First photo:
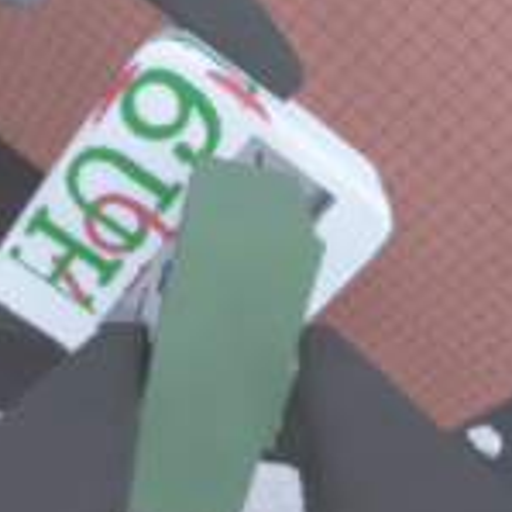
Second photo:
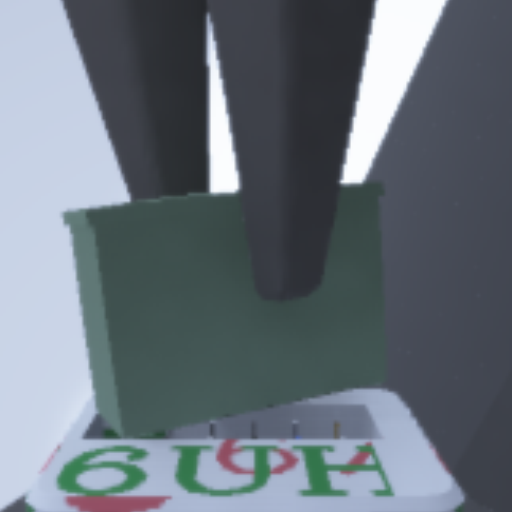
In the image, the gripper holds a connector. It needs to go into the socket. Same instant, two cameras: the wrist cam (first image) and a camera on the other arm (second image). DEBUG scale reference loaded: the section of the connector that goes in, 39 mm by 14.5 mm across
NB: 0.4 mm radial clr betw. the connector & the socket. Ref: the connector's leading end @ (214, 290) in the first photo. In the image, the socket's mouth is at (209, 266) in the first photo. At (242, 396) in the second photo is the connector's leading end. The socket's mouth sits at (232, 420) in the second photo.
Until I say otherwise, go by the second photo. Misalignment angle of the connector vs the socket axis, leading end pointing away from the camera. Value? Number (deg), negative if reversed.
0
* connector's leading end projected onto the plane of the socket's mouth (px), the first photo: (215, 281)
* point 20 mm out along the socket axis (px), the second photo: (231, 277)
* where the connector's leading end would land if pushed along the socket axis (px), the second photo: (242, 415)

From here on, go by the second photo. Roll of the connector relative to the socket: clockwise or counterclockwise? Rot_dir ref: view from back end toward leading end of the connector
counterclockwise
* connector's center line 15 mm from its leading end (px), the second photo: (233, 292)
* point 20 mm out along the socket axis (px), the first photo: (198, 337)

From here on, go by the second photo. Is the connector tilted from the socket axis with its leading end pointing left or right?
right

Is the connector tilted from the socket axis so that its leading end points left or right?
right
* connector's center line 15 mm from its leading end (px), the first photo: (213, 338)

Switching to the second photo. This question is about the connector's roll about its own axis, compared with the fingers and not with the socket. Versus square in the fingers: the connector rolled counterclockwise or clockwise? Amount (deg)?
13 deg clockwise
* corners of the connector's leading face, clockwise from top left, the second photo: (96, 412), (335, 363), (387, 382), (123, 441)

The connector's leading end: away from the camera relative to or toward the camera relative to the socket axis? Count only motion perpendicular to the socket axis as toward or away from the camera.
away

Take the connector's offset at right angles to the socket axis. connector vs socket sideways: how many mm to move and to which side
1.5 mm, left

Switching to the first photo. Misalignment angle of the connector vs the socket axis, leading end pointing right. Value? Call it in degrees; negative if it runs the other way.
-3

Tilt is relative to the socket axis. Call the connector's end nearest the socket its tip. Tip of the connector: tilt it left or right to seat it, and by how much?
Right by 3°
